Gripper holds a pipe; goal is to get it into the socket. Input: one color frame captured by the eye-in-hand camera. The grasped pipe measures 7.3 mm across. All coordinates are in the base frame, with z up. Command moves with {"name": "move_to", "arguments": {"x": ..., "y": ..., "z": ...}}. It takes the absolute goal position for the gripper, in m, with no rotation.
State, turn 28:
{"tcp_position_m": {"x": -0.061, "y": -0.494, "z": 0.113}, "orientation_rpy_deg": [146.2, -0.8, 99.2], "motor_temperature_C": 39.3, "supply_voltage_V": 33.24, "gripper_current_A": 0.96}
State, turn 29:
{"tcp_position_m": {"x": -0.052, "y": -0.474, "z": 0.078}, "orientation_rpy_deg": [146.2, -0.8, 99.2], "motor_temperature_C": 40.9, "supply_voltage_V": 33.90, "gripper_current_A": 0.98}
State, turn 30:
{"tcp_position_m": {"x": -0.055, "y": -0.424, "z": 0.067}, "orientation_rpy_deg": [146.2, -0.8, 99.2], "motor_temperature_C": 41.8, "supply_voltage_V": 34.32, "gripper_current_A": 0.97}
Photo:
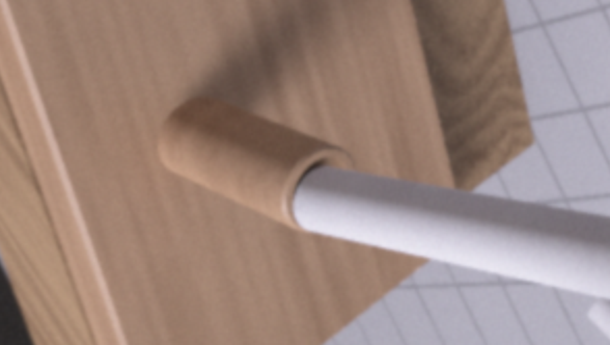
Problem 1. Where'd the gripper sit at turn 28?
{"x": -0.061, "y": -0.494, "z": 0.113}
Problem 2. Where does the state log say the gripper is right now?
{"x": -0.055, "y": -0.424, "z": 0.067}
